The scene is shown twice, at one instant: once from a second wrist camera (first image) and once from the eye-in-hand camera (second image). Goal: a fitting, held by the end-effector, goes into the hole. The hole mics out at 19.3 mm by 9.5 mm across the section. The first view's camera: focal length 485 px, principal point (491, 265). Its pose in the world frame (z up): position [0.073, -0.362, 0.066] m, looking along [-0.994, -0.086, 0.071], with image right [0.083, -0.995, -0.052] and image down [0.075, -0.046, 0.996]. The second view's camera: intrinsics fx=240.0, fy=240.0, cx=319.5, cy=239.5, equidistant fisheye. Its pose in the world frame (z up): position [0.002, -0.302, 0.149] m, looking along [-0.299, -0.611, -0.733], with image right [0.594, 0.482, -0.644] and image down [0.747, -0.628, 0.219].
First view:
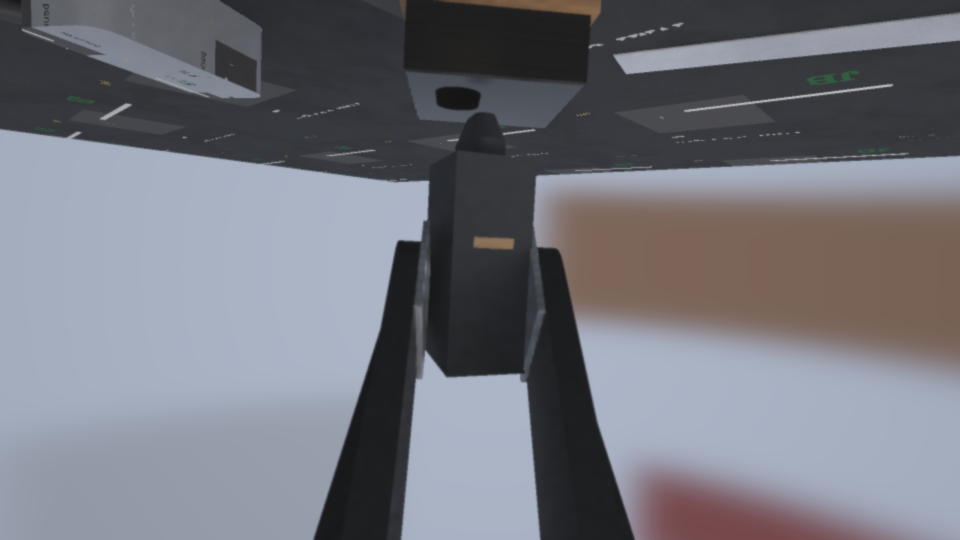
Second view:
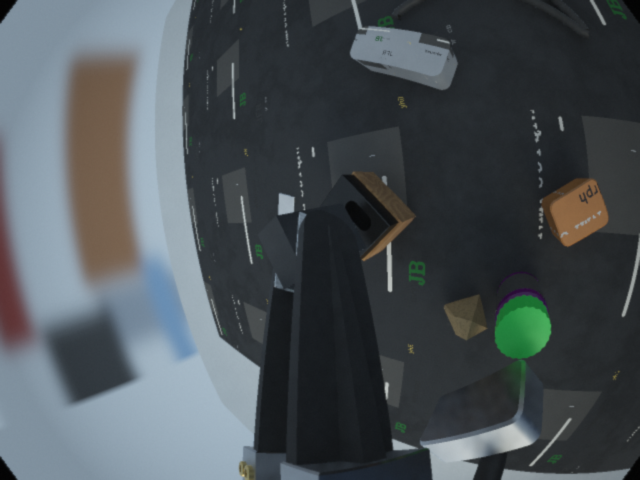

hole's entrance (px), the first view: (457, 99)
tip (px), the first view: (480, 117)
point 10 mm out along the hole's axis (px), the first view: (455, 146)
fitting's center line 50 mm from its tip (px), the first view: (469, 353)
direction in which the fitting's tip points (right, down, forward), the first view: [0.05, -1.00, -0.07]
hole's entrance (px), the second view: (357, 215)
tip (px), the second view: (353, 228)
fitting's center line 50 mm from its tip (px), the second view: (282, 253)
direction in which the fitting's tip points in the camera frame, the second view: [0.64, -0.22, 0.73]
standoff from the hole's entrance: 4.4 mm
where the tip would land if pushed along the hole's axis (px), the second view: (357, 227)
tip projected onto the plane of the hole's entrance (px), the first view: (481, 95)
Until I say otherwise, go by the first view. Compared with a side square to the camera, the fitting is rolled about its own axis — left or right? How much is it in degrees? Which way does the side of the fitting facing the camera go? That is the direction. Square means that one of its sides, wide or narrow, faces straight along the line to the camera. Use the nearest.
right, 16.8°
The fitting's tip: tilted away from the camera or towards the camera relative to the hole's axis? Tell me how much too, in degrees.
0.0°
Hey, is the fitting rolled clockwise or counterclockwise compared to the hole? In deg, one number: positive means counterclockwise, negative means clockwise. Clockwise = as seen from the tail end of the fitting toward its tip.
-14.0
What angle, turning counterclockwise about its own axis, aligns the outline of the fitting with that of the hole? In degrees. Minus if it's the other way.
14.0
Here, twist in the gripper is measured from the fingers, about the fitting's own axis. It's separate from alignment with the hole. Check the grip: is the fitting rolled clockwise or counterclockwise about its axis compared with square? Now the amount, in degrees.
clockwise, 14.0°
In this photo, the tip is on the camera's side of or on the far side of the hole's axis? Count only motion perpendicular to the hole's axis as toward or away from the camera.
camera's side
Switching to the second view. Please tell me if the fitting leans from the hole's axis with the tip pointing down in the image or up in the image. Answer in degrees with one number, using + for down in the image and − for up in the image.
0.0
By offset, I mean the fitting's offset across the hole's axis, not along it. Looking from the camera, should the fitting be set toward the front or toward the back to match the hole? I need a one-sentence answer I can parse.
It should be set toward the front.
